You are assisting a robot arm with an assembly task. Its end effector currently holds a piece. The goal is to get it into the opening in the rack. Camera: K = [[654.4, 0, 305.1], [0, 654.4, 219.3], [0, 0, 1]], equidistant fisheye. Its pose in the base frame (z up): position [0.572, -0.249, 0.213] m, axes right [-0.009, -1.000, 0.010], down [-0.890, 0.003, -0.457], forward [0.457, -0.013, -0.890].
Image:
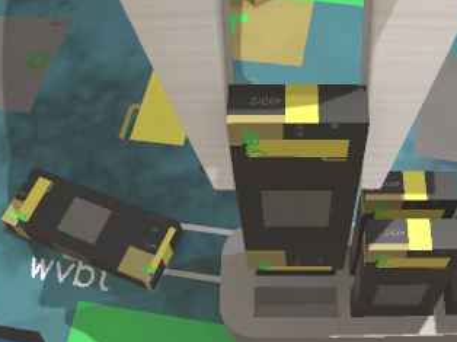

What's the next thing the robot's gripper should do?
It's lined up and straight, so slide it straight in.
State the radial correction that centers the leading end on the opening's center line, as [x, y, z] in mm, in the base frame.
[-0.1, 0.1, 0.0]
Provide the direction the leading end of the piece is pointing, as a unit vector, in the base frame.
[0.00, 0.01, -1.00]
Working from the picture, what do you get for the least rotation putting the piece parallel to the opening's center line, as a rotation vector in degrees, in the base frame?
[0, 0, 0]
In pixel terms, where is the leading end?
(295, 254)
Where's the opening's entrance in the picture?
(296, 301)
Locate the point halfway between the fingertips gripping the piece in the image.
(297, 179)
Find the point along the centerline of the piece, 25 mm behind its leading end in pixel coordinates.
(296, 210)
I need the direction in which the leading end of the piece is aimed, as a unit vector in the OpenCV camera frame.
[-0.02, 0.46, 0.89]
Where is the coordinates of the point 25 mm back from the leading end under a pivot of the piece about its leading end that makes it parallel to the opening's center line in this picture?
(295, 210)
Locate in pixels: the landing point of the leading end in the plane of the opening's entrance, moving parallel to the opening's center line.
(296, 301)
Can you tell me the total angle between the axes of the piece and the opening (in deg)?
0
